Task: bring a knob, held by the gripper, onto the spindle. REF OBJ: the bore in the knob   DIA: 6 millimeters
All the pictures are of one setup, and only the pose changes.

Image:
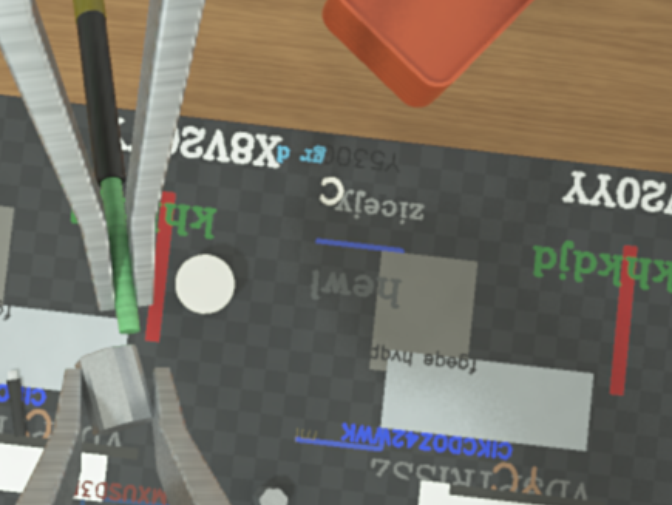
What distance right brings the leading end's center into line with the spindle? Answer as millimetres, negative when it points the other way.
7.0
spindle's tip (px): (129, 331)
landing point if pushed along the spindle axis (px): (103, 334)

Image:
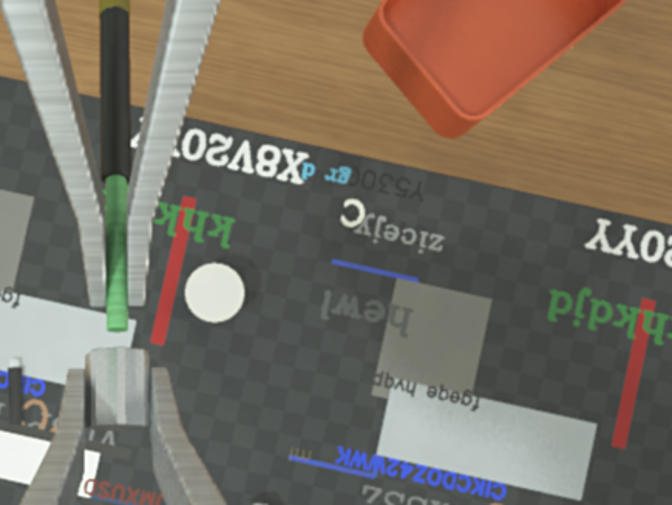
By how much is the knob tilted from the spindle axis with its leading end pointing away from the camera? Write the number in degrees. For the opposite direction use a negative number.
0.0
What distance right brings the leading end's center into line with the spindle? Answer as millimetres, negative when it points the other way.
0.0
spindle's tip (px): (117, 329)
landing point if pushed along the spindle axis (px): (117, 329)

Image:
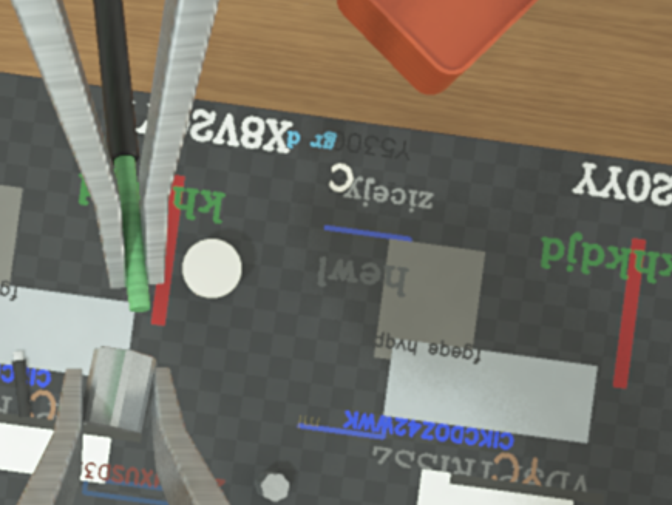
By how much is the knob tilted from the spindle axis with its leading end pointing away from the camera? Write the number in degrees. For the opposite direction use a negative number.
-1.0
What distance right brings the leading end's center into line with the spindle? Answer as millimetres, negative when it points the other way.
4.8
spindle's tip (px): (139, 309)
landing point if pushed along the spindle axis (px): (122, 309)

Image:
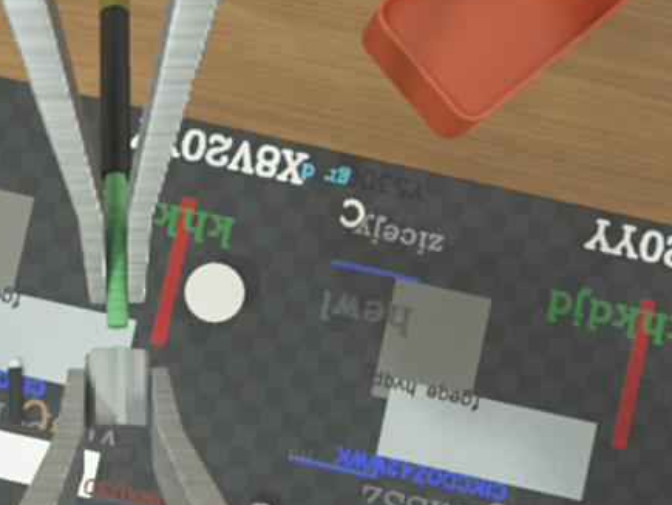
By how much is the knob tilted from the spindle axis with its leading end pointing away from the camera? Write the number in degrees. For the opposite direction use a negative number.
-0.2
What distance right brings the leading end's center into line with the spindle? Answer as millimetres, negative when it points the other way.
0.0
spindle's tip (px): (117, 326)
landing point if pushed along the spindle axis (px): (117, 326)
